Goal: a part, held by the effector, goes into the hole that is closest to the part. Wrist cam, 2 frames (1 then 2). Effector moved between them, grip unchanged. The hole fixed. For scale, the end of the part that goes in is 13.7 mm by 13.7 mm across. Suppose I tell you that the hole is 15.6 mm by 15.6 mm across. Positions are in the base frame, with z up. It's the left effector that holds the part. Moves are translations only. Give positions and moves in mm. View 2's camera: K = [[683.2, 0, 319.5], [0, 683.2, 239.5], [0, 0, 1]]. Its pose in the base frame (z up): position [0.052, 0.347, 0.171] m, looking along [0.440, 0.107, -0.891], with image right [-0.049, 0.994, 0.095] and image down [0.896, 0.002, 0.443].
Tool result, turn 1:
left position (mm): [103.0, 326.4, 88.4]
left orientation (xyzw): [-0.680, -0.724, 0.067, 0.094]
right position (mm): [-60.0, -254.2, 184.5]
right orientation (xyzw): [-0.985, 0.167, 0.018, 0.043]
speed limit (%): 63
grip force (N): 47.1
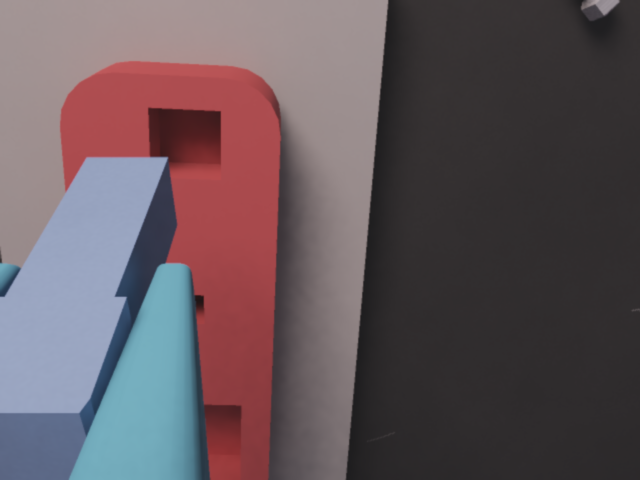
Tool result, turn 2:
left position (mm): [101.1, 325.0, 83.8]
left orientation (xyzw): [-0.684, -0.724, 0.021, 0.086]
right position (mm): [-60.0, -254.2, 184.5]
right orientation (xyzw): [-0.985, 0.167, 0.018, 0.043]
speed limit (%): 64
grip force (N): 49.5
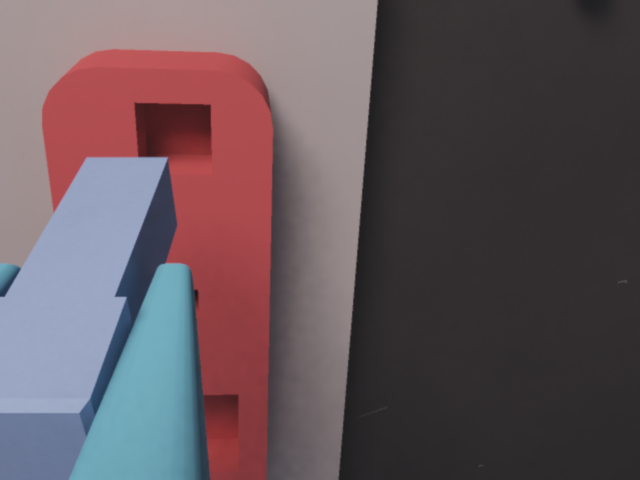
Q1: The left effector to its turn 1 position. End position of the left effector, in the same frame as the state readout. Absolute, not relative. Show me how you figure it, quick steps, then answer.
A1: Now at [101.1, 325.0, 83.8]
Move by [1.9, 1.4, 4.6]
x: 101.1 + 1.9 = 103.0
y: 325.0 + 1.4 = 326.4
z: 83.8 + 4.6 = 88.4
=> [103.0, 326.4, 88.4]
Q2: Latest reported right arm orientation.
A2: [-0.985, 0.167, 0.018, 0.043]
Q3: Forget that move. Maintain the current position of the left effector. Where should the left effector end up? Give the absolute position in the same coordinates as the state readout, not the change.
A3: [101.1, 325.0, 83.8]
